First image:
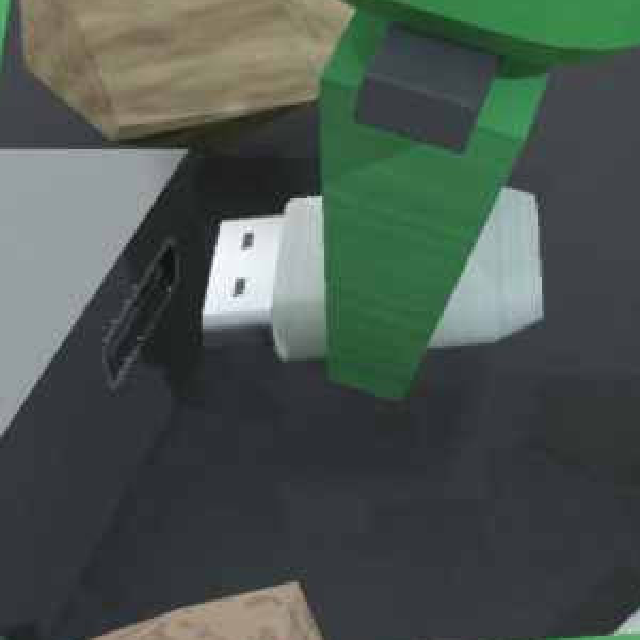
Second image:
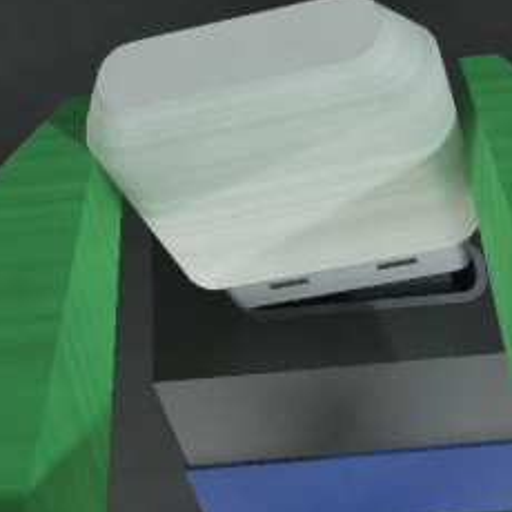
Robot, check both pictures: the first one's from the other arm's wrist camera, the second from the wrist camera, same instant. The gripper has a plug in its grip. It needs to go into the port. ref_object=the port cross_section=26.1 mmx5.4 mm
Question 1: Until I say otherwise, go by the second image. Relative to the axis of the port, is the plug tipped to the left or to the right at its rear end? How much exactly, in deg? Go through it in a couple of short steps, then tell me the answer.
Leading end at (349, 269)
30 mm back along its center line: (272, 121)
If it were straight, that would be at (338, 110)
The difference has a component of 67.3 px to the left
At about 11.75 px/mm, that's 67.3 / 11.75 = 5.7 mm
Its rear end leans asin(5.7 / 30) = 11° that way, so its leading end points to the right
=> 11° left
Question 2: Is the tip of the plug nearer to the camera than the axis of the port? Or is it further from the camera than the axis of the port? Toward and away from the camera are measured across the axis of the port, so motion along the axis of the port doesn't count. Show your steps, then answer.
The second image: leading end at (349, 269), port at (360, 279)
The first image: leading end at (213, 283), port at (142, 310)
Let g be the gap along the axis, d the offset away from the second image's camera, and s the offset to the right in the second image
s ≈ -1.2 mm
In the second image it looks 1.2 mm out along the axis: 0.44 g + 0.9 d + 0.01 s = 1.2
In the first image it looks 8.6 mm out along the axis: 0.94 g + 0.17 d - 0.3 s = 8.6
Solving: g = 9.3 mm, d = -3.2 mm
=> Nearer
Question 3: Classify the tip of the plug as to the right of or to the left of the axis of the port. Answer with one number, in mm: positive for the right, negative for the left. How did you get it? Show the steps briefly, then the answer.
Leading end at (349, 269), port at (360, 279)
Gap along the axis ≈ 9.4 mm
Pushed straight in, it lands at (351, 306)
Its miss has a component of 10.3 px to the left
Scale that way ≈ 8.91 px/mm
Offset = 10.3 / 8.91 = 1.2 mm
=> -1.2
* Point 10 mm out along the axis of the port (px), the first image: (219, 311)
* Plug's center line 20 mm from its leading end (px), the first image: (373, 269)
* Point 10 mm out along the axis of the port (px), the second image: (358, 238)
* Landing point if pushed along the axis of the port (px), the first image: (142, 282)
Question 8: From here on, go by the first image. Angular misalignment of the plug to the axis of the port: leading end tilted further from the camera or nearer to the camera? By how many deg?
9° nearer
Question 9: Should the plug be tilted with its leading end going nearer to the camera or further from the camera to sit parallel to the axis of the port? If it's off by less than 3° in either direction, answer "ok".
Further
